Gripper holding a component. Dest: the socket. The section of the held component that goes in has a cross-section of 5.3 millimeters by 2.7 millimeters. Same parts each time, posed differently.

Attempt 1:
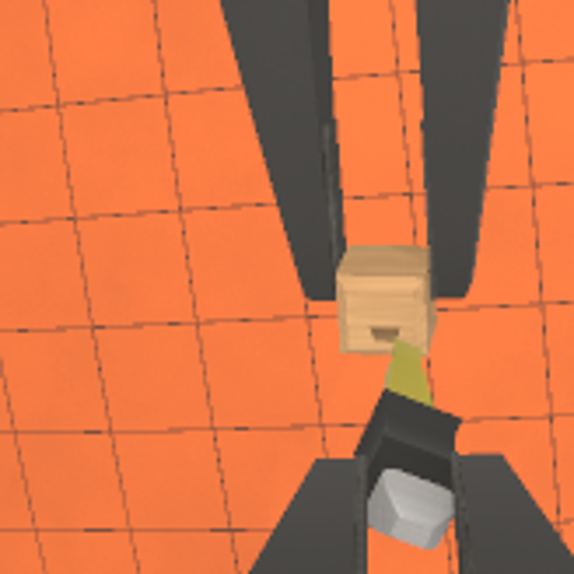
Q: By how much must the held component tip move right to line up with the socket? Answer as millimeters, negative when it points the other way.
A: -4.1
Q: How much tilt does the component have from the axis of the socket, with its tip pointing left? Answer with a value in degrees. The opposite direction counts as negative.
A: +7
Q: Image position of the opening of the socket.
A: (385, 334)
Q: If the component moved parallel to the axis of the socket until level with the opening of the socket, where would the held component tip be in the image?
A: (405, 347)

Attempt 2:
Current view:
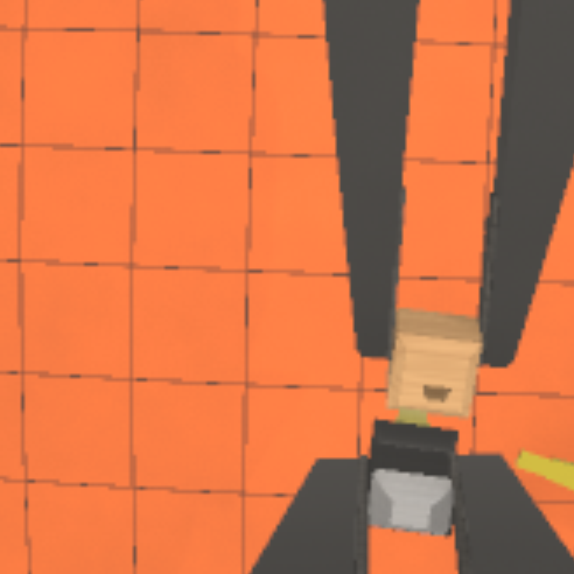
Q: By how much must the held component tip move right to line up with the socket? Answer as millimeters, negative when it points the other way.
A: +4.8
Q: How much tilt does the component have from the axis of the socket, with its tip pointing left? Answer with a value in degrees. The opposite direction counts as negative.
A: 0
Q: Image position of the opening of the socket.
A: (436, 393)
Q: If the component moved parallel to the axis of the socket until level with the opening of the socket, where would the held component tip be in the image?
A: (410, 390)

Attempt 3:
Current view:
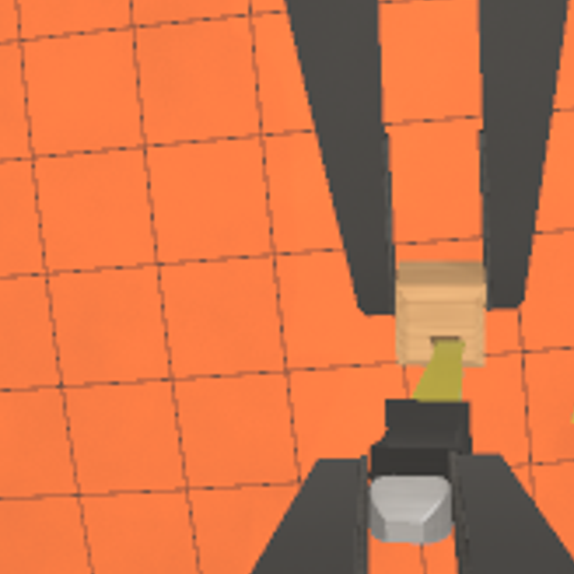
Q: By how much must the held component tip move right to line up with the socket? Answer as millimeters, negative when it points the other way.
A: -1.1
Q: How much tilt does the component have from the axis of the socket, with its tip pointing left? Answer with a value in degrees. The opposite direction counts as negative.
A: -6
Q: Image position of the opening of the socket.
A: (444, 344)
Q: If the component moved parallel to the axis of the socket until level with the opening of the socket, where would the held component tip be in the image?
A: (450, 341)
